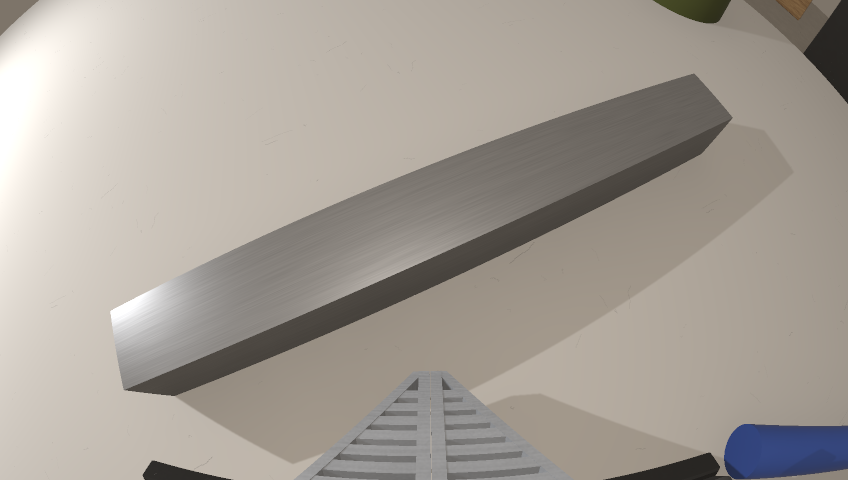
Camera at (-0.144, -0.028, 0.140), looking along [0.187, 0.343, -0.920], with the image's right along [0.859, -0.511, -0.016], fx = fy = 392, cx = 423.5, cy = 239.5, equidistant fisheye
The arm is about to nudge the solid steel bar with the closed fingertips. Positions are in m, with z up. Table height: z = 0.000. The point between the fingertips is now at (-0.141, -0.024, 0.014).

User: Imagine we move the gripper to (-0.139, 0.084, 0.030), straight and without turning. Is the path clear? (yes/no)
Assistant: no

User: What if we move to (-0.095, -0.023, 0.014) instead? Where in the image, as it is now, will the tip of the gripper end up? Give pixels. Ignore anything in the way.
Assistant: (546, 304)
